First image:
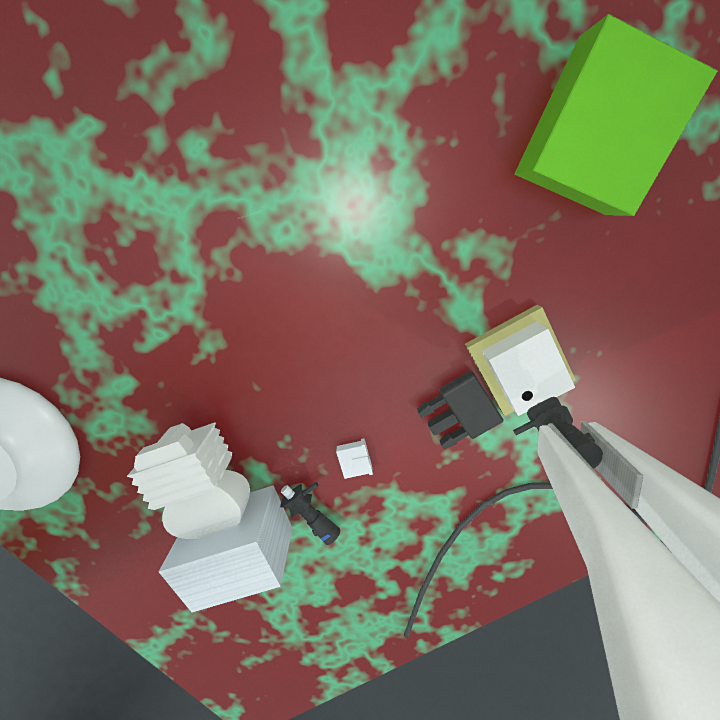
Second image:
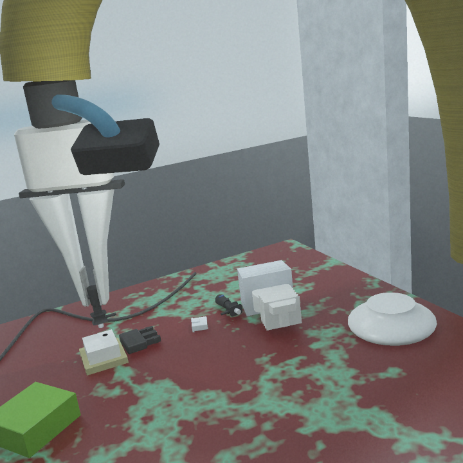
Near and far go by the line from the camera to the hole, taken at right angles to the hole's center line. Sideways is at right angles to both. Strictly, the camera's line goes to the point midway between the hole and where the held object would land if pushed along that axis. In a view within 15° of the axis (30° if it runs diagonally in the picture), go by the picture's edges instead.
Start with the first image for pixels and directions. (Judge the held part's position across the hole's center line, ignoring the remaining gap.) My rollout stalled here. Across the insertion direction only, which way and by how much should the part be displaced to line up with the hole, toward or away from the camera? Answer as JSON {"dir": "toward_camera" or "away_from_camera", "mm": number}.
{"dir": "toward_camera", "mm": 4}

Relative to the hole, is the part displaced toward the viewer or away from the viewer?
Away from the viewer

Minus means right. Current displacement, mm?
-1 mm
